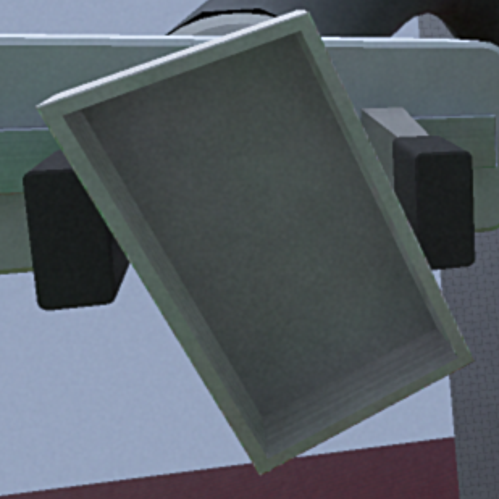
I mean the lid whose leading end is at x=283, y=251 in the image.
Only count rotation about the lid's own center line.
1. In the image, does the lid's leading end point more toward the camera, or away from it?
Toward

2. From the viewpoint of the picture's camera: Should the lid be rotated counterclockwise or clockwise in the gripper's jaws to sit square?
Clockwise
